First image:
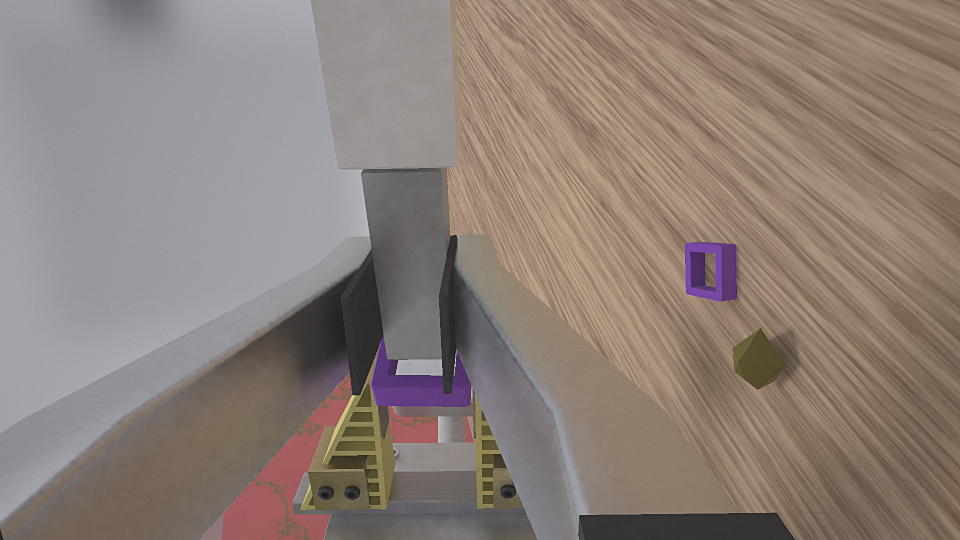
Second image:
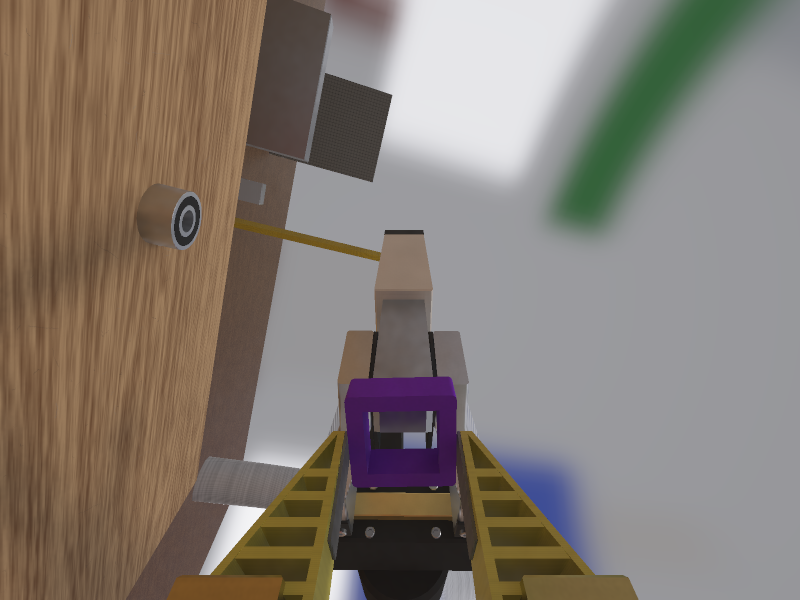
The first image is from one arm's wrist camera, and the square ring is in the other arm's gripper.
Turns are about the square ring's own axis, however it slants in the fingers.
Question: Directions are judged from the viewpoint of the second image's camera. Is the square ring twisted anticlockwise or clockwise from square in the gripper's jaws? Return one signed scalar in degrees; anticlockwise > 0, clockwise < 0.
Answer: 2
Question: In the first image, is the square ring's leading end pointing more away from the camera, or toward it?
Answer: Toward
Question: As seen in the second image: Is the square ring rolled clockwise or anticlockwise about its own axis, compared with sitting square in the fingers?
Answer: Anticlockwise
